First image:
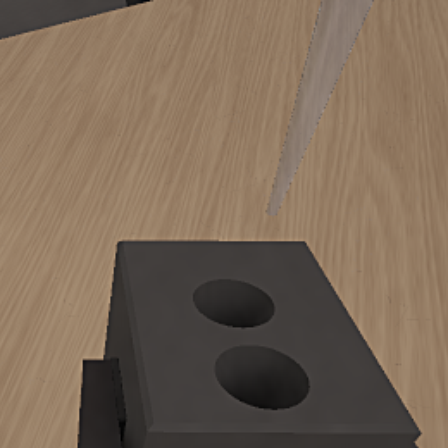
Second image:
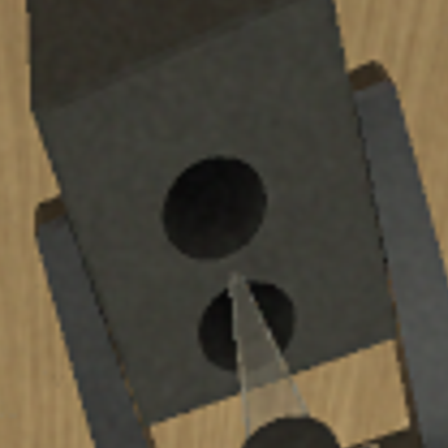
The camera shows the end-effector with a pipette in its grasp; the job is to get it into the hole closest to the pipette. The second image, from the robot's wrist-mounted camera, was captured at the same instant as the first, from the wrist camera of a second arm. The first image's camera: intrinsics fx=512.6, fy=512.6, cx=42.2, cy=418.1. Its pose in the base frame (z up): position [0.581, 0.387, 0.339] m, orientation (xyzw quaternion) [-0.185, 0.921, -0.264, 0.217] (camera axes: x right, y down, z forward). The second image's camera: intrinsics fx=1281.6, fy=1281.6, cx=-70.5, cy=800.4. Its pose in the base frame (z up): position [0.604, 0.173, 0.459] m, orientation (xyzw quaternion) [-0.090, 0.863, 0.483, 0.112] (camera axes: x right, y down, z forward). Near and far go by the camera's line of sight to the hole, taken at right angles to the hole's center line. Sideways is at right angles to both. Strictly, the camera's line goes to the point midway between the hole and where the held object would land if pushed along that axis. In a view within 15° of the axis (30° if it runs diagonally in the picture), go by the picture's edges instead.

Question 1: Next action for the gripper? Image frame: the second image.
It's lined up and straight, so slide it straight in.
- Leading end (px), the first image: (271, 213)
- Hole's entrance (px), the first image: (233, 302)
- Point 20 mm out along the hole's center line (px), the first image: (263, 213)
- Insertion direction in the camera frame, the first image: [0.00, 0.65, 0.76]
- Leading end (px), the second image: (235, 278)
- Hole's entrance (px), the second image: (214, 210)
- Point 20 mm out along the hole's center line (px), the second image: (228, 262)
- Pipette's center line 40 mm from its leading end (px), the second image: (273, 410)
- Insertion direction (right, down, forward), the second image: [0.04, -0.73, 0.68]
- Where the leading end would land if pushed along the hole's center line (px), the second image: (220, 221)
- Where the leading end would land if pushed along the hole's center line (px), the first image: (237, 308)
